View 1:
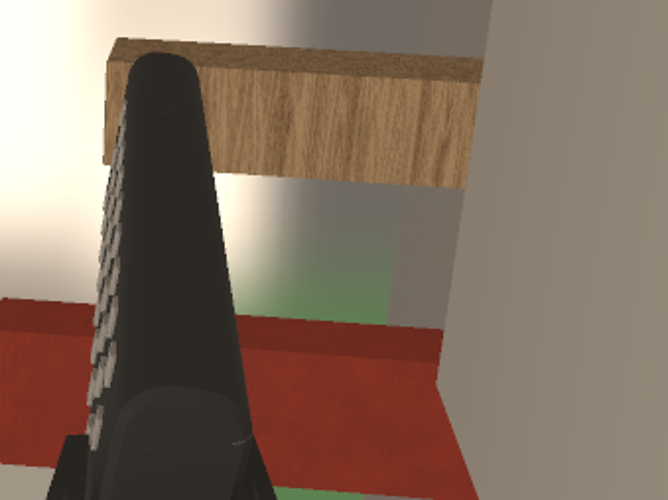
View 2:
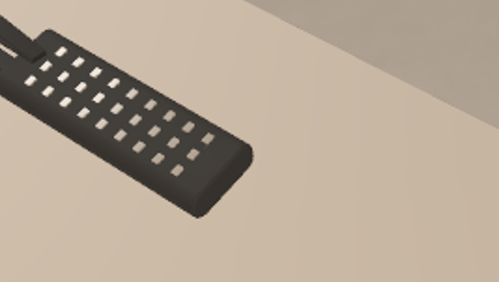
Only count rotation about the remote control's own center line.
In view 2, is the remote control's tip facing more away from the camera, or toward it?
Toward
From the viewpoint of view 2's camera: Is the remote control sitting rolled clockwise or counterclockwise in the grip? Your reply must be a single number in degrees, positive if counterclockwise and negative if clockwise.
+12
